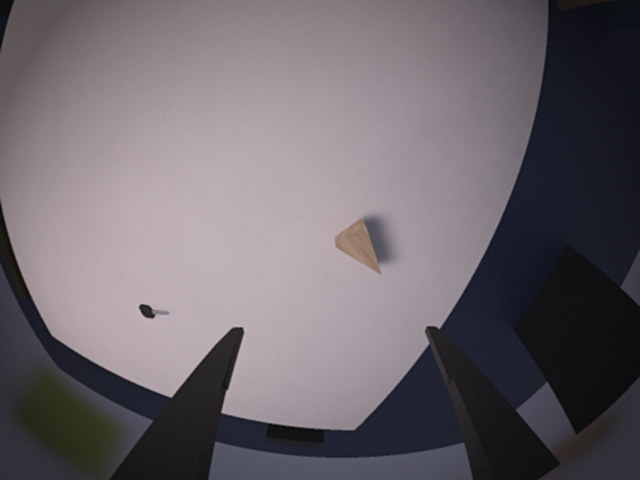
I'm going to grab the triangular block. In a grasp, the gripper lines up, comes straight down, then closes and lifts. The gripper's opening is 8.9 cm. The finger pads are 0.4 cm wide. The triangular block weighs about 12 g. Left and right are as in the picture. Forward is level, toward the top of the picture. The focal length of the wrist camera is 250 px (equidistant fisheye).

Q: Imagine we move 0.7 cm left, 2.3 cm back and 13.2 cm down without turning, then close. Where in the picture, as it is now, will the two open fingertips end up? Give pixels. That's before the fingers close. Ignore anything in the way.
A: [274, 244] and [366, 245]

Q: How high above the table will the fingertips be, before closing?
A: 1.0 cm

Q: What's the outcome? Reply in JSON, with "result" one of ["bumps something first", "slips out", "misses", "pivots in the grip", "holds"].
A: {"result": "bumps something first"}

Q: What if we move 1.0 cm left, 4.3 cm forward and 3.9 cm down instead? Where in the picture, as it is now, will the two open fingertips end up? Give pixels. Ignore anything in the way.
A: [232, 215] and [400, 217]

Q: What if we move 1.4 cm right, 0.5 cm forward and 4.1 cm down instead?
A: [281, 273] and [425, 273]

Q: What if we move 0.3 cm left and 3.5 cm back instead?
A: [250, 369] and [404, 368]

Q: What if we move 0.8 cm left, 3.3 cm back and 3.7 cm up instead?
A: [228, 424] and [411, 424]
